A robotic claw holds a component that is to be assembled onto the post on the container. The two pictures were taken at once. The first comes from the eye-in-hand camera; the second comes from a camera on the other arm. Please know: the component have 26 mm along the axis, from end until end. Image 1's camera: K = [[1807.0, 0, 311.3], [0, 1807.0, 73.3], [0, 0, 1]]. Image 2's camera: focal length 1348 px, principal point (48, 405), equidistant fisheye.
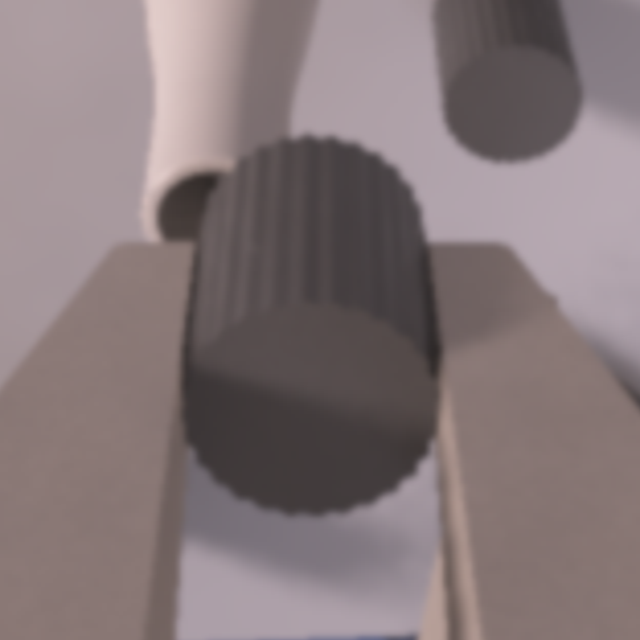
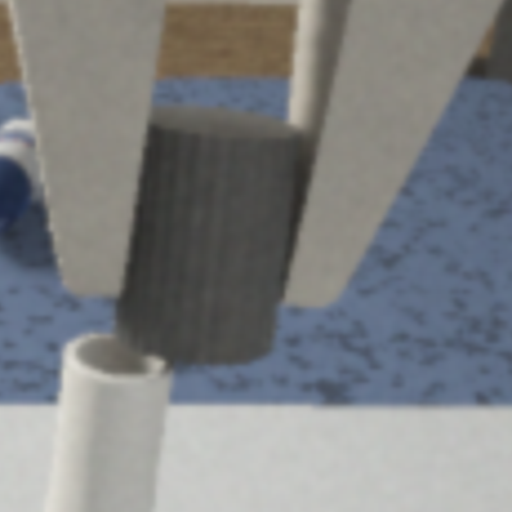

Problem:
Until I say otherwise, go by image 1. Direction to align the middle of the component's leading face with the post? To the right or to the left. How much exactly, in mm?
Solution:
Left, 8.6 mm
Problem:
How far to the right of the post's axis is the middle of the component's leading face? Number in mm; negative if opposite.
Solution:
8.6
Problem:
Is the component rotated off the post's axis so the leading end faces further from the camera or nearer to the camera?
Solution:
Further
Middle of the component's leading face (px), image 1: (313, 233)
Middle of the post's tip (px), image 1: (215, 220)
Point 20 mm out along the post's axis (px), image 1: (203, 369)
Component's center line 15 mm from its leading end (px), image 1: (311, 329)
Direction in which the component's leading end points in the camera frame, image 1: [0.01, -0.43, 0.90]
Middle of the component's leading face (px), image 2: (193, 337)
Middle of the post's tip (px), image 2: (119, 355)
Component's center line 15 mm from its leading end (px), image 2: (206, 214)
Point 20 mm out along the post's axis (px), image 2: (139, 196)
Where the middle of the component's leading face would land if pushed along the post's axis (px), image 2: (190, 356)
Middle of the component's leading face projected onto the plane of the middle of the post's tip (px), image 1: (313, 215)
